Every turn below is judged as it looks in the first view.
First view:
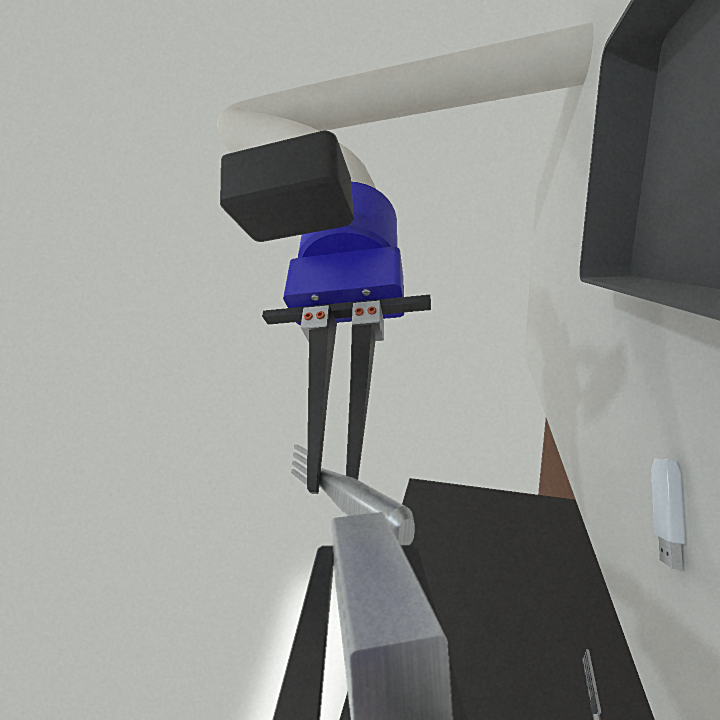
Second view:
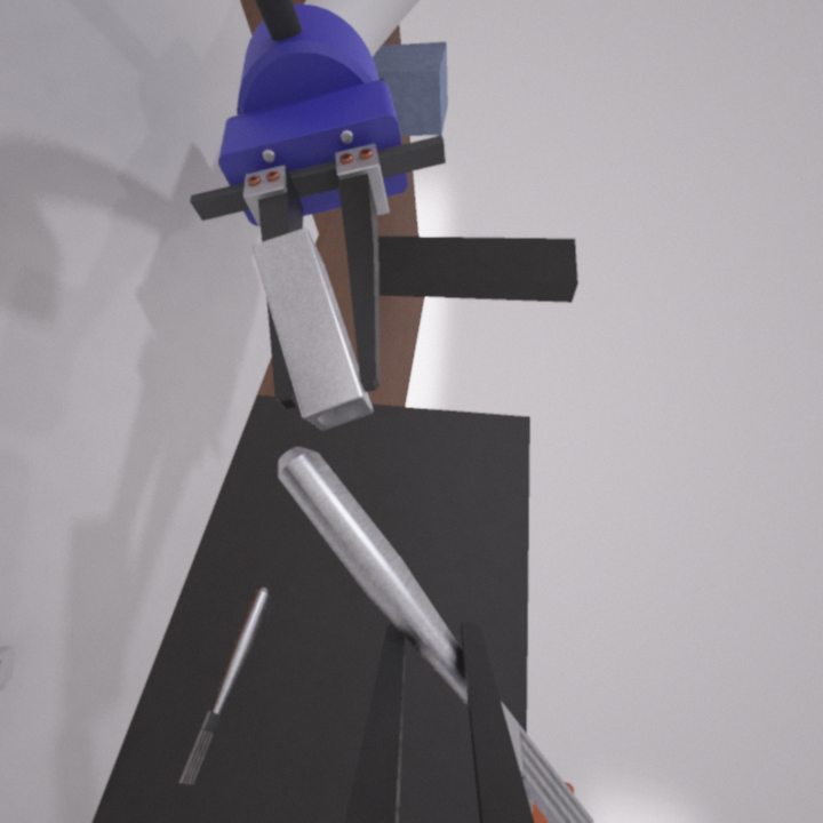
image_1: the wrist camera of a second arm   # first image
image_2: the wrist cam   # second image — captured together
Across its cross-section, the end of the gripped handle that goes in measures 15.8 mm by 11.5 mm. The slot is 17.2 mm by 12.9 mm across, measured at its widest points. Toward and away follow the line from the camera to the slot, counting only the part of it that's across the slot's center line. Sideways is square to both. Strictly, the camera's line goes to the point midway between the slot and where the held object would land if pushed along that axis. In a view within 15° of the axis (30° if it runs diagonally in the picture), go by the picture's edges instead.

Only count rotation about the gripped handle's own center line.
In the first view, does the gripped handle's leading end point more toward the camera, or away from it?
toward
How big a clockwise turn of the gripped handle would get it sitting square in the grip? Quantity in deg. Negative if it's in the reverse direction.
-11
